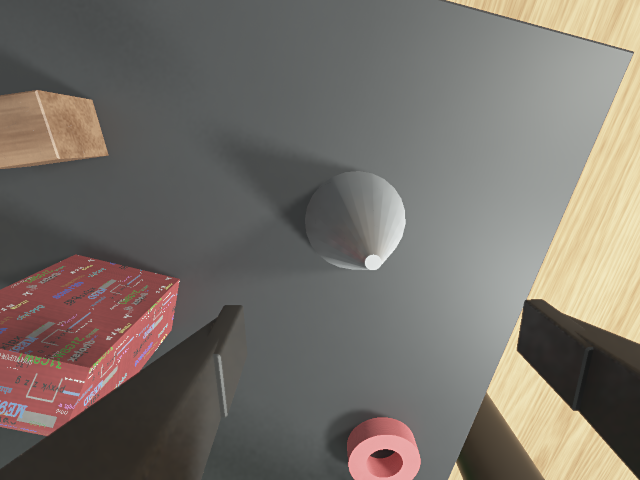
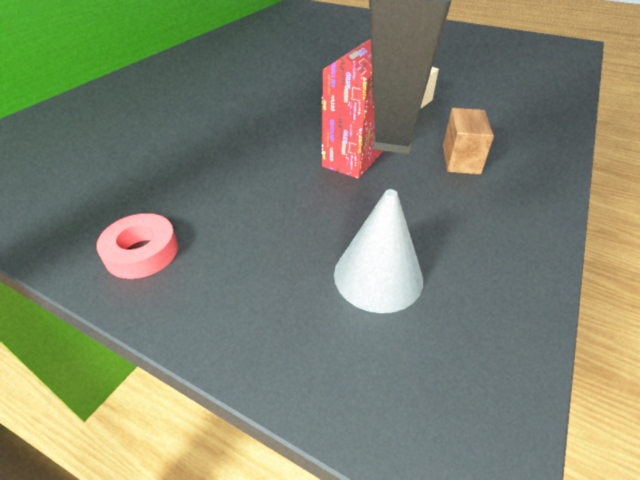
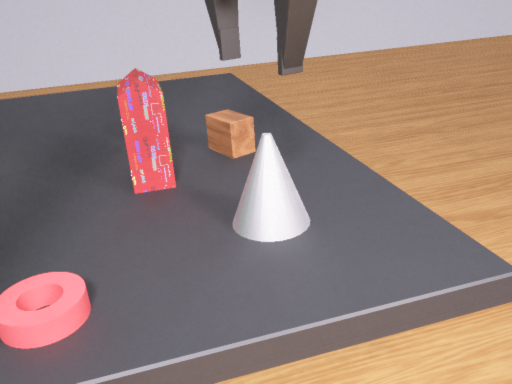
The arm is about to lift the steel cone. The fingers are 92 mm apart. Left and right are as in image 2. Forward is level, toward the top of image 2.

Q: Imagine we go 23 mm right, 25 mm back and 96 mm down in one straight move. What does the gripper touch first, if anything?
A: Nothing
